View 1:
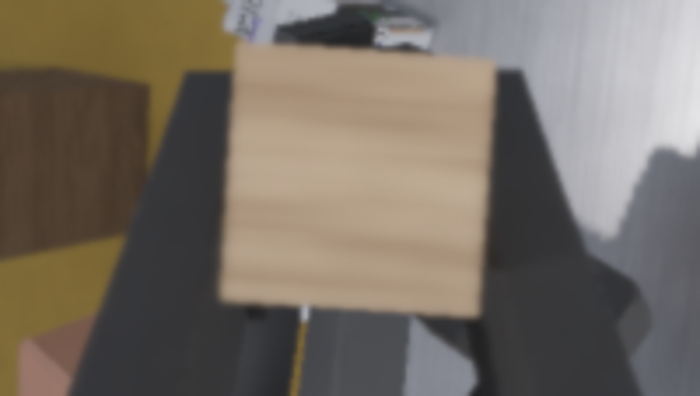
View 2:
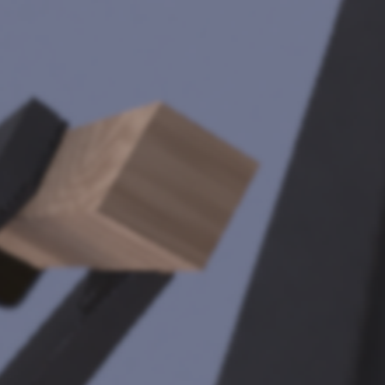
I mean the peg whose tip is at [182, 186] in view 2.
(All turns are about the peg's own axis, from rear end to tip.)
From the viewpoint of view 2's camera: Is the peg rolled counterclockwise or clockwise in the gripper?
counterclockwise
